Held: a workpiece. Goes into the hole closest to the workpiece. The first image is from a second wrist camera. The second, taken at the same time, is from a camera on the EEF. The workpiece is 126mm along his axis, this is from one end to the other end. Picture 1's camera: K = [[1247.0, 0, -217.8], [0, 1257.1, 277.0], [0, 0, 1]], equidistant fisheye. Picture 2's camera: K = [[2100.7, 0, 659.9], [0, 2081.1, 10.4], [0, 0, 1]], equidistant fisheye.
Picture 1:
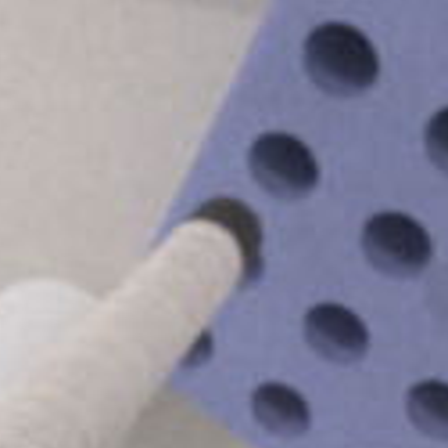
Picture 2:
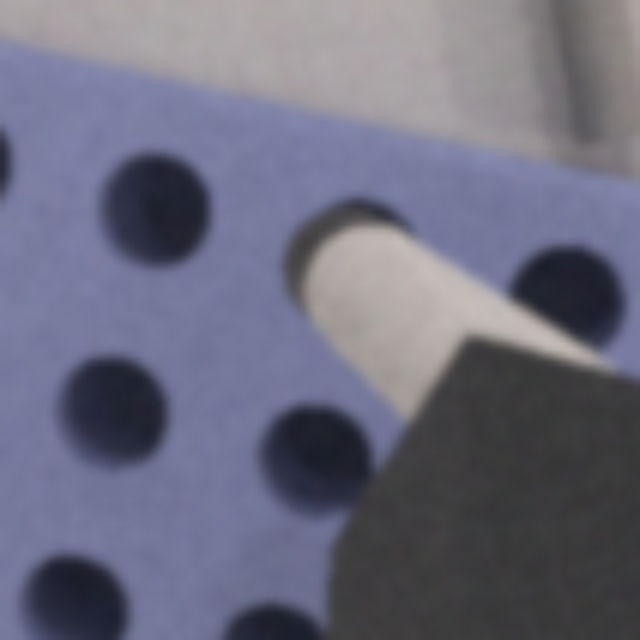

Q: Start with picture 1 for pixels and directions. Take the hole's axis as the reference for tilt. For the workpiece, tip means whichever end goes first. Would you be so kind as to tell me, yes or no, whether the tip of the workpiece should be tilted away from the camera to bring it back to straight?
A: No
